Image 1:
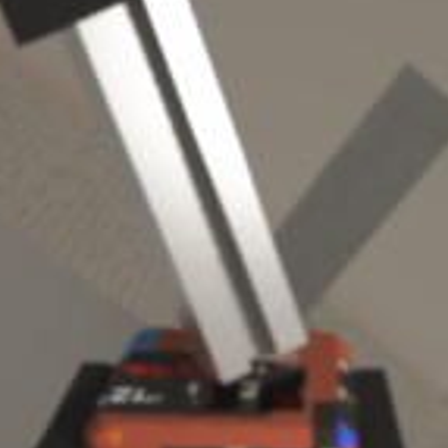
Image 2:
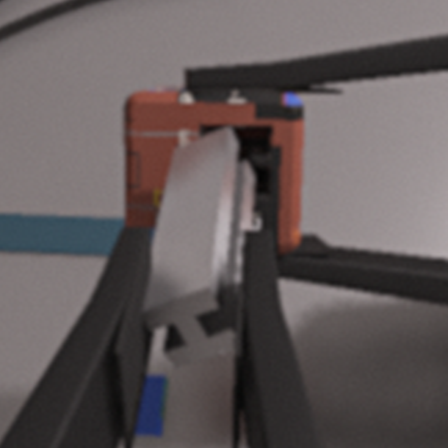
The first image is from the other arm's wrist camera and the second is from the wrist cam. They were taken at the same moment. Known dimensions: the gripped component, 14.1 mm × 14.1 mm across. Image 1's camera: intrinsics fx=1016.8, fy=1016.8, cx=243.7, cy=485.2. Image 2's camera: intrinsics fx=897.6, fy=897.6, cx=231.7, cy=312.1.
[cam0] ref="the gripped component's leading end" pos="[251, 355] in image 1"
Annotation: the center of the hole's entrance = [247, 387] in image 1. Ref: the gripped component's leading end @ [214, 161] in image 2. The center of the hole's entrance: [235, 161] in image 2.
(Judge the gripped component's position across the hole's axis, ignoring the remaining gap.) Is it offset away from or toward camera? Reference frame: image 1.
Away

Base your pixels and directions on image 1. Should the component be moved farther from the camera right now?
No

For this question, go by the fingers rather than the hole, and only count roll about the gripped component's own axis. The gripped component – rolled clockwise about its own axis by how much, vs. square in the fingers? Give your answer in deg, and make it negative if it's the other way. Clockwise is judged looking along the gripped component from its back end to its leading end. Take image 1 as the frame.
-25

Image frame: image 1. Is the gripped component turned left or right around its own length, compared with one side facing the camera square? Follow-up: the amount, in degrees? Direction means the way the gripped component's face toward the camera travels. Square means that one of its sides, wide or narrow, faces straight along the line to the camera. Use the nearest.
14 deg right

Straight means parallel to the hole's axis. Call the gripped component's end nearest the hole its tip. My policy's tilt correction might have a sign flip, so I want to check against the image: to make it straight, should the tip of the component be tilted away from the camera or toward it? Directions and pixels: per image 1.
The tip should be tilted away from the camera.

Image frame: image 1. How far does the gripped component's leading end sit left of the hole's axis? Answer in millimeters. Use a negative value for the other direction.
-0.5

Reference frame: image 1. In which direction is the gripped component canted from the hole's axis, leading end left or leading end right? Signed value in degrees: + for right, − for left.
20

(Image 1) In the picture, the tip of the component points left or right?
right

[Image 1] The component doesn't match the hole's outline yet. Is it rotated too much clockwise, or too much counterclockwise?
It's rotated too much counterclockwise.

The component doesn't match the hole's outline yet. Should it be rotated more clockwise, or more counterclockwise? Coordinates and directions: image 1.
It should be rotated more clockwise.
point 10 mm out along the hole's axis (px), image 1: [247, 323]
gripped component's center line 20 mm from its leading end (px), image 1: [203, 231]
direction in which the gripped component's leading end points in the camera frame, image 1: [0.35, 0.84, 0.42]
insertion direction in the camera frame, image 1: [0.00, 0.88, 0.48]
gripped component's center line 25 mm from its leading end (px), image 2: [207, 214]
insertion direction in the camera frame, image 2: [0.04, -0.27, 0.96]
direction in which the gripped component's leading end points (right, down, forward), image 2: [0.05, -0.59, 0.81]
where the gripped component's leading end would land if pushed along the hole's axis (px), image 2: [215, 160]
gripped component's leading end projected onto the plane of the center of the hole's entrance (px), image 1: [251, 374]
